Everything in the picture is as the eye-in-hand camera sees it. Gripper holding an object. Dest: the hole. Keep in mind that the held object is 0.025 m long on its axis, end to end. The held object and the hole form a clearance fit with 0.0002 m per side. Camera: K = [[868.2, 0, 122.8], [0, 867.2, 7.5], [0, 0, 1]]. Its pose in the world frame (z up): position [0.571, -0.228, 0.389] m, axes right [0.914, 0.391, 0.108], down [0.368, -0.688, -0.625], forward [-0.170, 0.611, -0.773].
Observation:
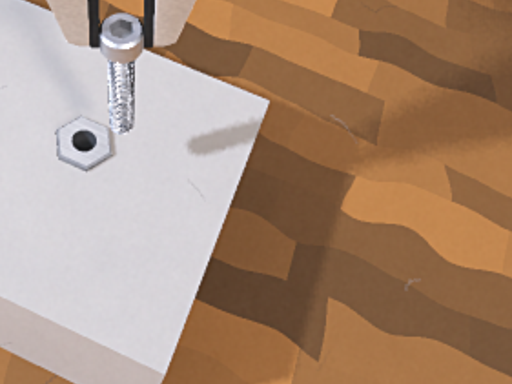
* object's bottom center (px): [121, 124]
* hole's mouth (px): [84, 140]
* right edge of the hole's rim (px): [96, 142]
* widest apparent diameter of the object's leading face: 24 px
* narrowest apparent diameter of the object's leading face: 21 px
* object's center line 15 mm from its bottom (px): [121, 69]
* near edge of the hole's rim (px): [82, 151]
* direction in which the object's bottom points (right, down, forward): [0.00, 0.63, 0.77]
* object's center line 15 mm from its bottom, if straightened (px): [132, 70]
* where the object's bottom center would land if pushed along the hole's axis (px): [113, 162]
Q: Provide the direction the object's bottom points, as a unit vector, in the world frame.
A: [0.10, 0.04, -0.99]
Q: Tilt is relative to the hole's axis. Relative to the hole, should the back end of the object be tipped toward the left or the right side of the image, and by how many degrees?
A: Toward the right side, 6 degrees
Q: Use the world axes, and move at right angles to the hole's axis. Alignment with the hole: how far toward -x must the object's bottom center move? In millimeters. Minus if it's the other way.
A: 6
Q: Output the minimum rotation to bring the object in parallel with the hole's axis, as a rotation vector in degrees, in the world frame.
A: [-2, 6, 0]
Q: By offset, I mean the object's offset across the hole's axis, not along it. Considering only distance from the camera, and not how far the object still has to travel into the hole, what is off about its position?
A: It is too close to the camera
